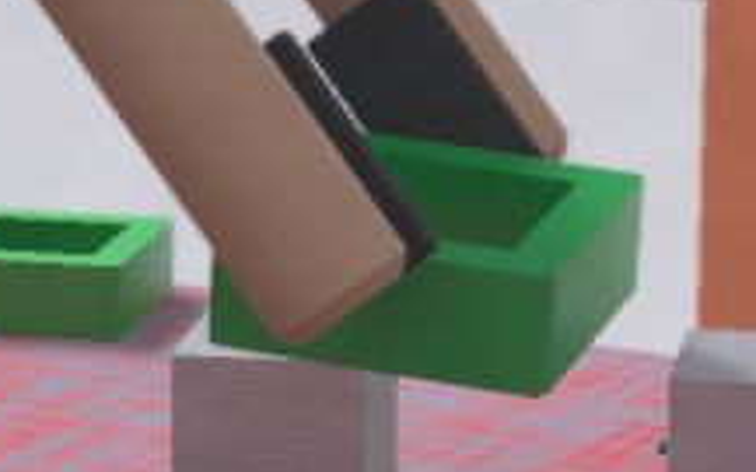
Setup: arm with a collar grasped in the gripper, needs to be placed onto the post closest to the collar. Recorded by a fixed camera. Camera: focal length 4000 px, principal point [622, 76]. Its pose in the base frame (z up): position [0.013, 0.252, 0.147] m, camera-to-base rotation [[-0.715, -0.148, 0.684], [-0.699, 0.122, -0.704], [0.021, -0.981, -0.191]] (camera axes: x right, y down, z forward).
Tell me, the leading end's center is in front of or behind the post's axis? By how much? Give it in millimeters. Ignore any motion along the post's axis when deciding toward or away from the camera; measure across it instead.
In front, 7 mm

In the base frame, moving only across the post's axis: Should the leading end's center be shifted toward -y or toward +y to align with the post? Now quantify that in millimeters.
+y, 5 mm
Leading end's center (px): [427, 316]

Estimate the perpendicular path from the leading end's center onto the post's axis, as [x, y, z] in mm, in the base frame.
[13.9, 4.5, 0.0]

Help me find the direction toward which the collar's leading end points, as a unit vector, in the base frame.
[0.10, -0.04, -0.99]

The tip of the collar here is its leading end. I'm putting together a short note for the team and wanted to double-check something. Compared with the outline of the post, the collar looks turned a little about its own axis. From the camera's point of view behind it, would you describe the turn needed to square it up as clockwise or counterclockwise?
Counterclockwise
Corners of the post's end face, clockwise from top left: [212, 306], [398, 315], [366, 364], [170, 354]
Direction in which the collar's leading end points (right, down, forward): [-0.07, 0.96, 0.29]

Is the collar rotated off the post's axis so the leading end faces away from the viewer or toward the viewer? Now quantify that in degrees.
Away, 6°

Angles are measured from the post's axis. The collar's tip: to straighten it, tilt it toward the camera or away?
Toward, by 6°.
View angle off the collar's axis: 70°
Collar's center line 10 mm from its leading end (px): [433, 210]
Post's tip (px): [287, 334]
